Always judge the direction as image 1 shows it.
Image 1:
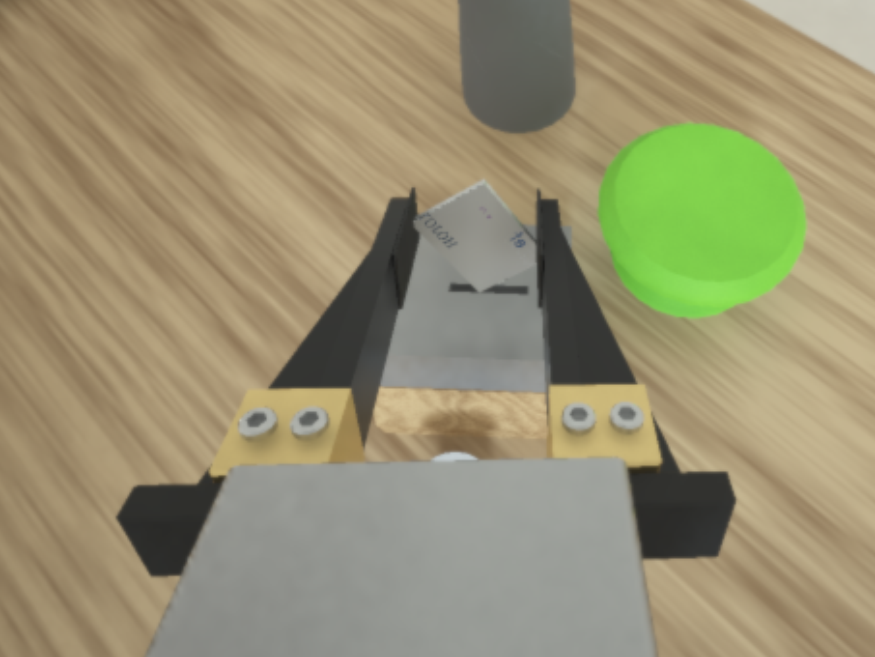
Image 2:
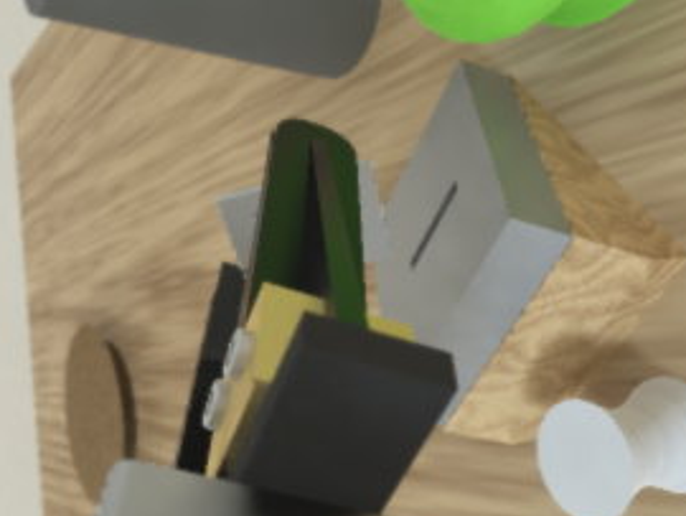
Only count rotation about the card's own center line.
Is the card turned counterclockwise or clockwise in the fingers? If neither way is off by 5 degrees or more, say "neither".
neither
